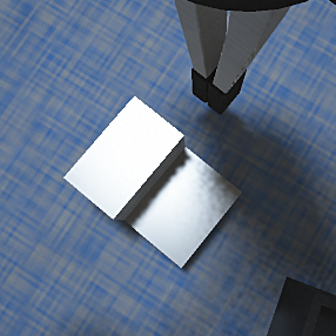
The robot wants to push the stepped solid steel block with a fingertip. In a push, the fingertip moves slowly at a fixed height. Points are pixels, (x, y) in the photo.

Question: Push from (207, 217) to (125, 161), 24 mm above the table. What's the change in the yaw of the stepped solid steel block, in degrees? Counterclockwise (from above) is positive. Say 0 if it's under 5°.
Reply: 0
